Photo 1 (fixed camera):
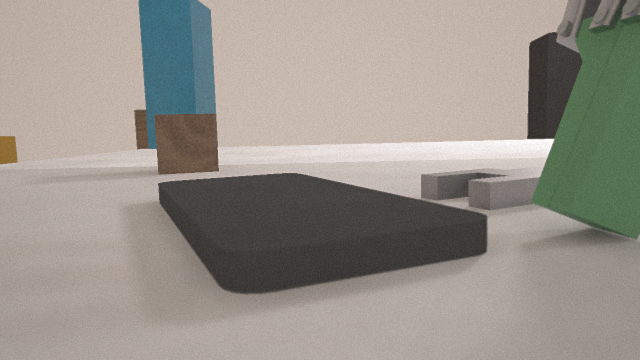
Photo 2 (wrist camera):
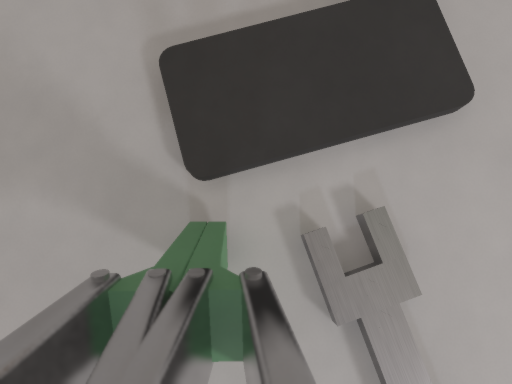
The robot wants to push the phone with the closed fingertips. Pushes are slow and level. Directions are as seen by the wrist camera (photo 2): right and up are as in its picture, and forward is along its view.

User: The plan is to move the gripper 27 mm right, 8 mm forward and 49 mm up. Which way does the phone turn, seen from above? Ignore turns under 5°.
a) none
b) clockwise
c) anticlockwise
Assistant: b

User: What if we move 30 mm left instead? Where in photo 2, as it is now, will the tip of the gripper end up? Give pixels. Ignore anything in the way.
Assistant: (140, 244)
